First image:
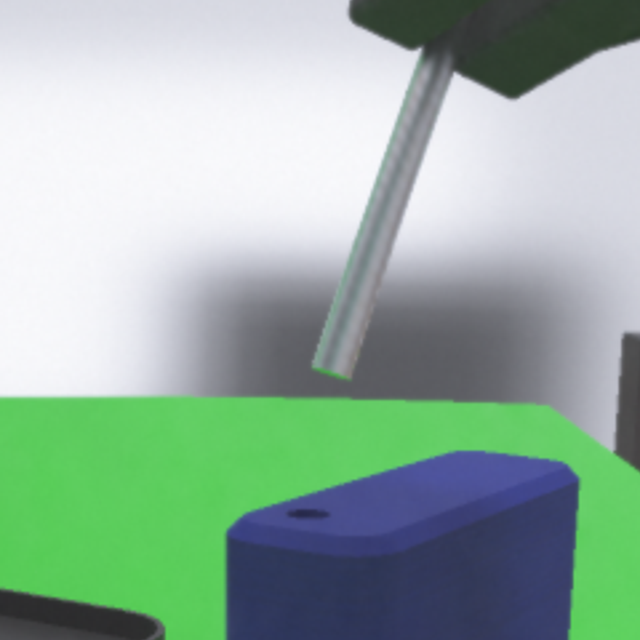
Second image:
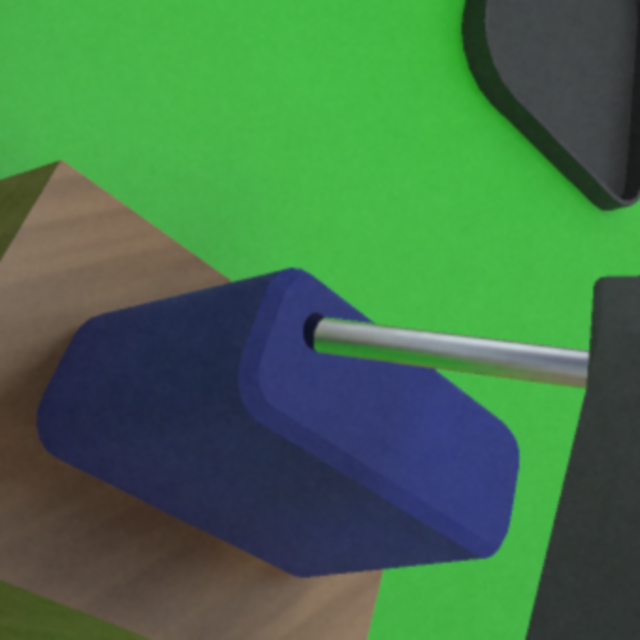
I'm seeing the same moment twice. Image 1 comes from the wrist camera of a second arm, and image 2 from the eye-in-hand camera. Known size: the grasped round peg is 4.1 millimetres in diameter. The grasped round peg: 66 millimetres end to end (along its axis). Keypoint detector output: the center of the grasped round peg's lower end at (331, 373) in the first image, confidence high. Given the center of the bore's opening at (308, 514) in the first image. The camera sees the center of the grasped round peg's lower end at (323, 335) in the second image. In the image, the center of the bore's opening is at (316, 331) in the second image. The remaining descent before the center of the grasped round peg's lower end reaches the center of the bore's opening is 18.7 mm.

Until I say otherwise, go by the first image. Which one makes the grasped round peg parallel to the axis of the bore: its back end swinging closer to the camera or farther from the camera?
closer
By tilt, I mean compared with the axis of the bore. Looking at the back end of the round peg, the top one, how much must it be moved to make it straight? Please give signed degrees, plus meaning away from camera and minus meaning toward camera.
-11°
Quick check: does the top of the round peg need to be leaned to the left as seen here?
Yes.
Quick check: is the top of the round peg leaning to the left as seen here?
No.
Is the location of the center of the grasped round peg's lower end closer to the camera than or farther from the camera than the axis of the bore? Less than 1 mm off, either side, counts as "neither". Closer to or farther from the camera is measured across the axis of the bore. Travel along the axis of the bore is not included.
closer
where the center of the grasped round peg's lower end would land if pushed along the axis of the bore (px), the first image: (325, 552)
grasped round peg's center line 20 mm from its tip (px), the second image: (474, 355)
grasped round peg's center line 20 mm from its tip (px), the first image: (392, 190)
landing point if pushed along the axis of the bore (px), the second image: (210, 359)
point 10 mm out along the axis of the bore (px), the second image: (370, 319)
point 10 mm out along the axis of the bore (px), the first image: (310, 429)
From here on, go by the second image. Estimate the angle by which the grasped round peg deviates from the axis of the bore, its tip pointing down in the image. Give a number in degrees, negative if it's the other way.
-17
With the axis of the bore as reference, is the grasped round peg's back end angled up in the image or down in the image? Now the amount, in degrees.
17° down
